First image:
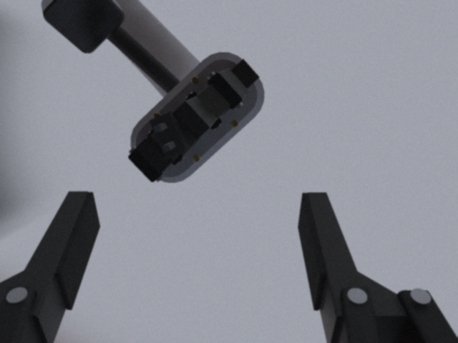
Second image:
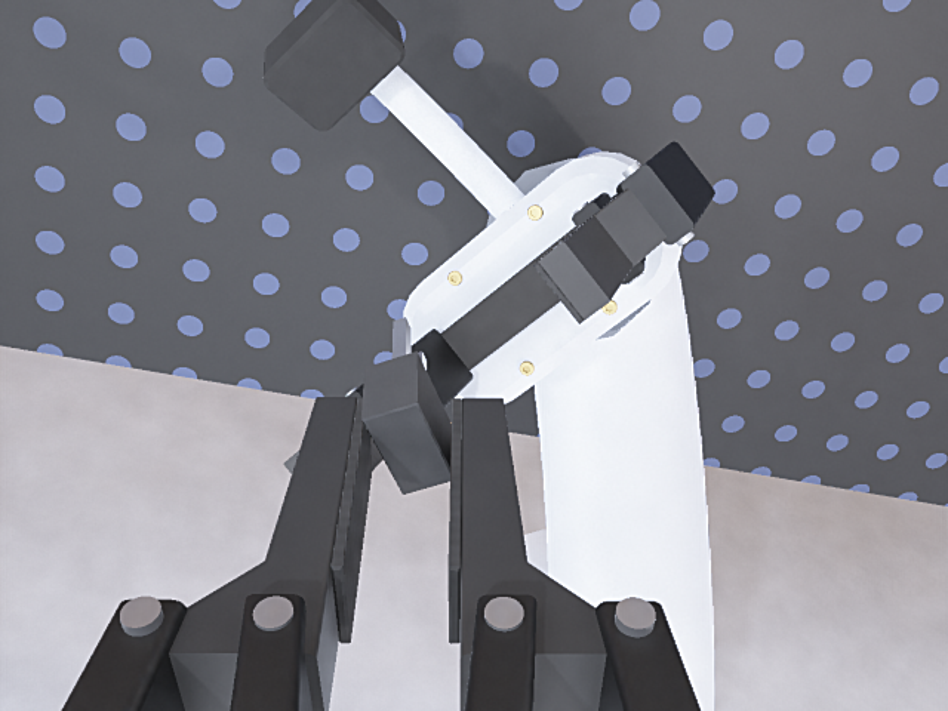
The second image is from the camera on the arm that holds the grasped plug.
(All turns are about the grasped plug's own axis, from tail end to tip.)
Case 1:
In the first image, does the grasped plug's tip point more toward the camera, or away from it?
toward

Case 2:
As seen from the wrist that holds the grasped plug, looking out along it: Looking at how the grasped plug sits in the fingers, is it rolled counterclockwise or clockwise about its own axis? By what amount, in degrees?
19 degrees counterclockwise

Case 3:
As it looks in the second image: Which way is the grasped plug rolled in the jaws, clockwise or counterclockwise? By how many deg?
19 degrees counterclockwise
